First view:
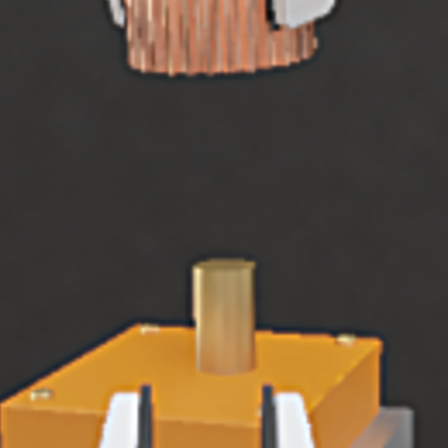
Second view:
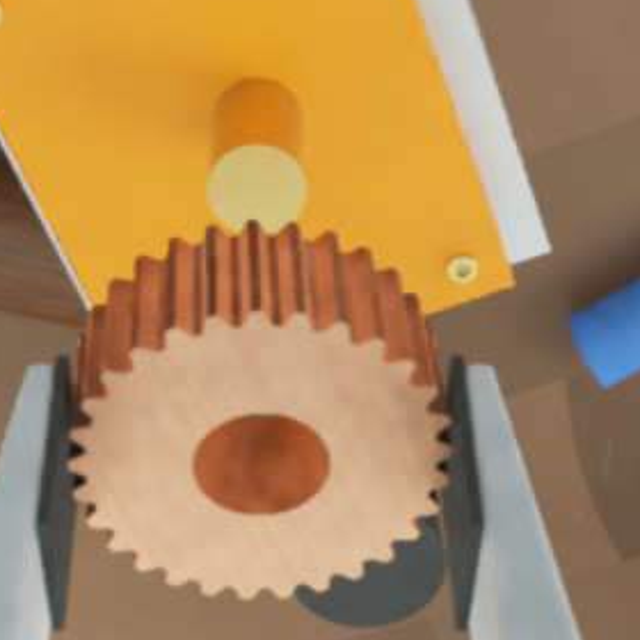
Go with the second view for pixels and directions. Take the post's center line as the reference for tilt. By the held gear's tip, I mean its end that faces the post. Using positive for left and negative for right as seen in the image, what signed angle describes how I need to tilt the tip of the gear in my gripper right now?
-2°
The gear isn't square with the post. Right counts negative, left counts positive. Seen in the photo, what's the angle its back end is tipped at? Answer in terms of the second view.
-2°
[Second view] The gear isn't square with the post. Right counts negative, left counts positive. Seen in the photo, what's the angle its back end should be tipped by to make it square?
2°
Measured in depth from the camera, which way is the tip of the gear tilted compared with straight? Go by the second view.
Toward the camera
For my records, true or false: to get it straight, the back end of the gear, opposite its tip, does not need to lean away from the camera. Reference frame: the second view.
True
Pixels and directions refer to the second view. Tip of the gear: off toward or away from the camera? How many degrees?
Toward, 6°
